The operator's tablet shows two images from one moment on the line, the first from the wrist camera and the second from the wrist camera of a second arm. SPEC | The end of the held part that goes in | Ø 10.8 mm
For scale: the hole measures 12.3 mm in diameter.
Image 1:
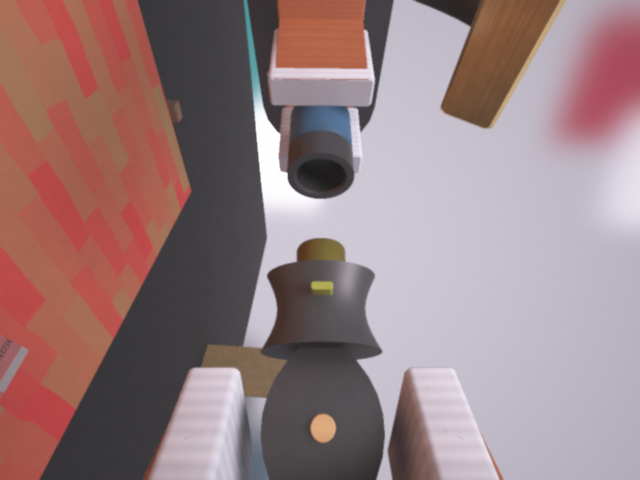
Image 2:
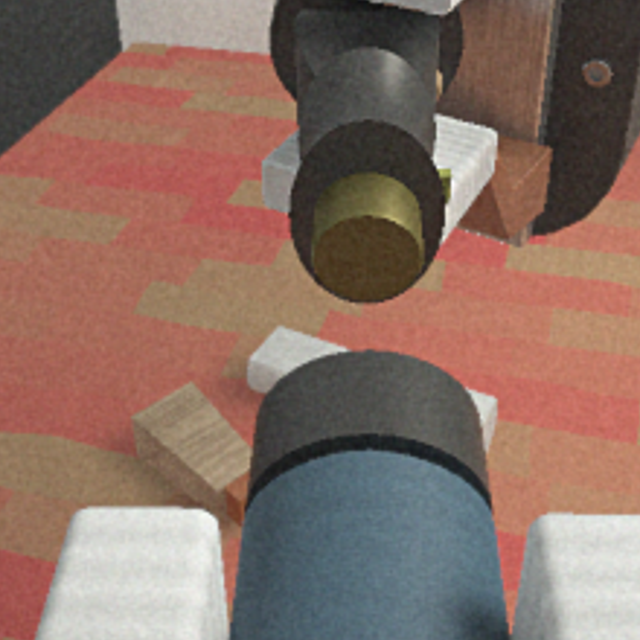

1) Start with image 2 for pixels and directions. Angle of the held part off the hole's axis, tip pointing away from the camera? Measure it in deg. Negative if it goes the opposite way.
0
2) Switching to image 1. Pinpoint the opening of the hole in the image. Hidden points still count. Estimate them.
(320, 177)
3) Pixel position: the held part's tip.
(320, 249)
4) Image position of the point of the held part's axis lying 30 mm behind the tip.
(321, 398)
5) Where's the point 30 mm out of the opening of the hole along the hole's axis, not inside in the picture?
(321, 286)
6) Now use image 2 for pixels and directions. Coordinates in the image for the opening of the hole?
(368, 433)
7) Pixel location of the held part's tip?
(367, 259)
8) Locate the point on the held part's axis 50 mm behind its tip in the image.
(366, 34)
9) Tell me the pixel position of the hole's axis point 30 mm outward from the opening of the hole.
(366, 206)
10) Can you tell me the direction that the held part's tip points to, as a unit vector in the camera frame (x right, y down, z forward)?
[-0.01, 0.53, -0.85]
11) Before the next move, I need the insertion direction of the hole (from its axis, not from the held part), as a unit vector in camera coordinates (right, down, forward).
[-0.01, 0.53, -0.85]
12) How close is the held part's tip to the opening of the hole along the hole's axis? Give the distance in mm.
21.3 mm
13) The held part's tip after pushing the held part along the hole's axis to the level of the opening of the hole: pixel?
(368, 433)
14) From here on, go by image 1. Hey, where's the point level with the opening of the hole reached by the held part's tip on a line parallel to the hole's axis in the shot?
(320, 177)
